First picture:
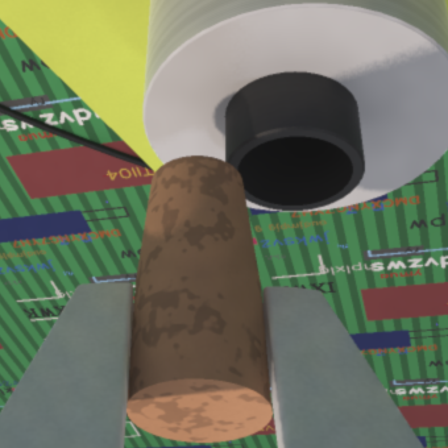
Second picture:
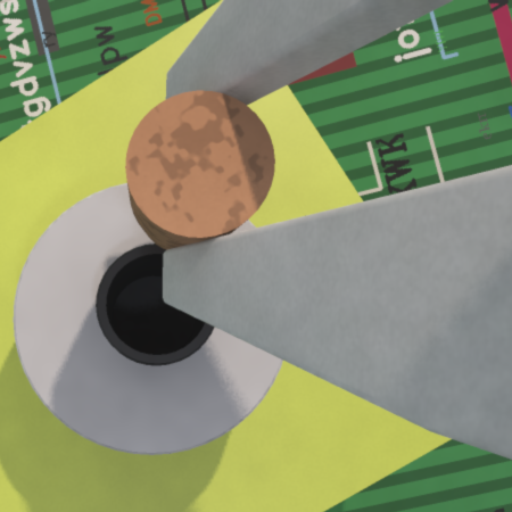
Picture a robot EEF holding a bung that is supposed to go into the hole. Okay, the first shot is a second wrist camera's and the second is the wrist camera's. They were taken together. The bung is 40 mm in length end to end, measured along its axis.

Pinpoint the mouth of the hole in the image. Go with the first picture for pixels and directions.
(294, 172)
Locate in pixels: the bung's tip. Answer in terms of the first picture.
(196, 184)
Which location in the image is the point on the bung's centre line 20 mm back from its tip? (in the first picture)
(197, 287)
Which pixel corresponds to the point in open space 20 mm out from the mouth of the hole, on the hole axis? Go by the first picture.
(300, 271)
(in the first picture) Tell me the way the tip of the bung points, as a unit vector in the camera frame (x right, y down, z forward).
[0.06, -0.75, 0.66]
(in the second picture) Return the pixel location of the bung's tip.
(181, 211)
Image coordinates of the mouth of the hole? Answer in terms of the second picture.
(156, 304)
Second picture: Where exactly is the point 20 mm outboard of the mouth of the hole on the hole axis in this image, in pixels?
(159, 295)
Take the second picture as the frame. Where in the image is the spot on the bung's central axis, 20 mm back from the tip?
(188, 191)
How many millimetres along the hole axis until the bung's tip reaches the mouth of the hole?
6 mm
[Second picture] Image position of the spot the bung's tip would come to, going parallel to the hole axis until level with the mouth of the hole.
(179, 217)
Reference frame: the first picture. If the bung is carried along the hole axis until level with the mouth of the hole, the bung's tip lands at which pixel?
(197, 154)
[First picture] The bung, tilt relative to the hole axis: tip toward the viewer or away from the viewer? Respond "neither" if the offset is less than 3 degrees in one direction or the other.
neither
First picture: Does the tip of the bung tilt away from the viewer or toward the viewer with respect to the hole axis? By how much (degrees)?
0.7 degrees away
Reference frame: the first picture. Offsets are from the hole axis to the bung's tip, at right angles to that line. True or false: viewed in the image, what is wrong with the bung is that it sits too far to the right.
False
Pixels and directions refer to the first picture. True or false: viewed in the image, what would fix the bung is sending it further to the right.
True
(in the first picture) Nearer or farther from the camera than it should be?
nearer
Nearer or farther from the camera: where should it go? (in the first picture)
farther
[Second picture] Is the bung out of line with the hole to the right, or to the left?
right
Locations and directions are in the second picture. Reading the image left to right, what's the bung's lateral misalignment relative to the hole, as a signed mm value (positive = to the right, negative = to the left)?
+4 mm
